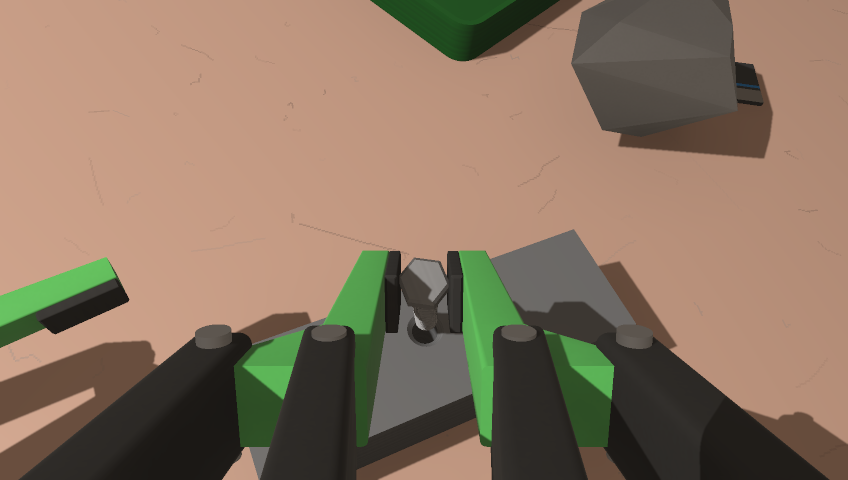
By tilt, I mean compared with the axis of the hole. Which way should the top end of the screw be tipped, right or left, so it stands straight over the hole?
It should be tipped right.
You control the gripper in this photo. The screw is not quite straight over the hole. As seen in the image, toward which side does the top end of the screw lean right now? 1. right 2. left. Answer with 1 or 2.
2
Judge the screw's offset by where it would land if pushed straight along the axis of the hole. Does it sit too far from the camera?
Yes.
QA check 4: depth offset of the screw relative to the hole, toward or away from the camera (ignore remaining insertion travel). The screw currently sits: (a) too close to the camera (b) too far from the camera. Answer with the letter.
b
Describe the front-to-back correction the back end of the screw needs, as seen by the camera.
Leaning away from the camera
